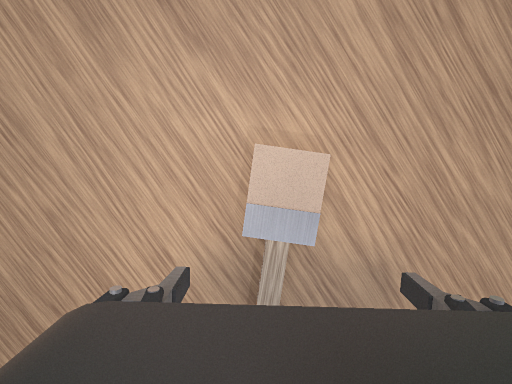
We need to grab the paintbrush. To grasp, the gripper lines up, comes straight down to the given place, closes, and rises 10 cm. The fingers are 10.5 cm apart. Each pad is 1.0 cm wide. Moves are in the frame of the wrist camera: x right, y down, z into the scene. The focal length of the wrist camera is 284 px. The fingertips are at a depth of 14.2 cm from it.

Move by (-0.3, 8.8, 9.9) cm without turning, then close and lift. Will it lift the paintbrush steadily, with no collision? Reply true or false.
true

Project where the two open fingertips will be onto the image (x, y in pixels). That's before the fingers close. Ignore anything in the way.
(214, 344) and (337, 348)

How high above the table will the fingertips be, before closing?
0.4 cm
